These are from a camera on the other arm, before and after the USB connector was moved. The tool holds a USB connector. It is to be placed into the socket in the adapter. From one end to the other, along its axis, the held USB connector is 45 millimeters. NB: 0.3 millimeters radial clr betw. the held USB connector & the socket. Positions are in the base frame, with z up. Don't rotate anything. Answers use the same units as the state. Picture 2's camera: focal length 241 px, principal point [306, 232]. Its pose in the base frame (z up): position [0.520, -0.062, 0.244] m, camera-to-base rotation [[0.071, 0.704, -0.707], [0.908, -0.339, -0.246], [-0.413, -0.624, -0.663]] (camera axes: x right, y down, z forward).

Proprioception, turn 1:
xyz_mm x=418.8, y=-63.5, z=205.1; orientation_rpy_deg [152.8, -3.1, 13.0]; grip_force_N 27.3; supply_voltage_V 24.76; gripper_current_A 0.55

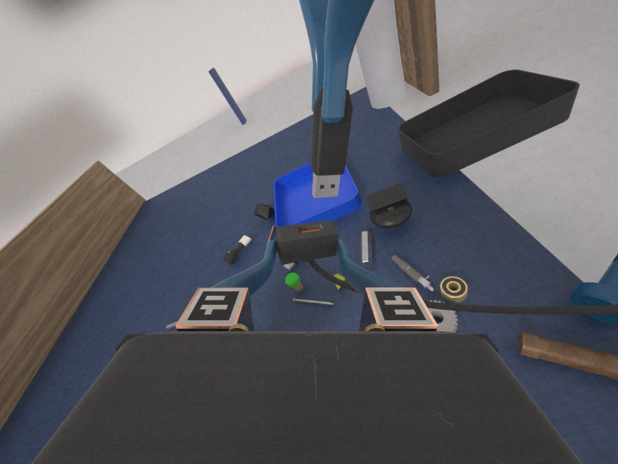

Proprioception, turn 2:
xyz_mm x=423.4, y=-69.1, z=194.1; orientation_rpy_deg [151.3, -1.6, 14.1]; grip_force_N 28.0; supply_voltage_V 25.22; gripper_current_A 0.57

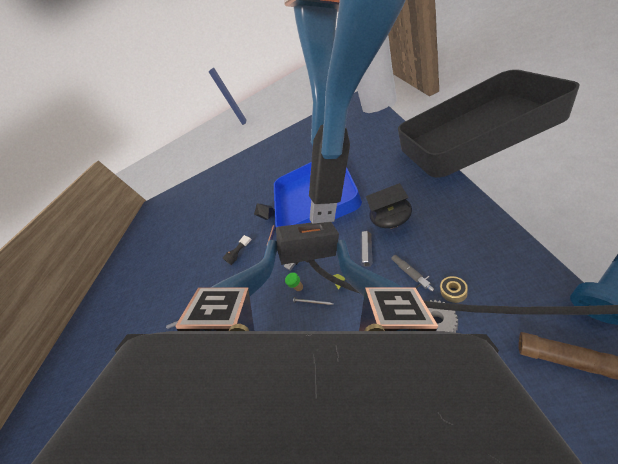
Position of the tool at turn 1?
x=418.8, y=-63.5, z=205.1
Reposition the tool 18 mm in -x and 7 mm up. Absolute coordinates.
x=405.4, y=-69.1, z=201.1
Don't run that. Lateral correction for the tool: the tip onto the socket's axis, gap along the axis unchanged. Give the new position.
x=424.9, y=-74.1, z=197.0
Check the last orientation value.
[151.3, -1.6, 14.1]
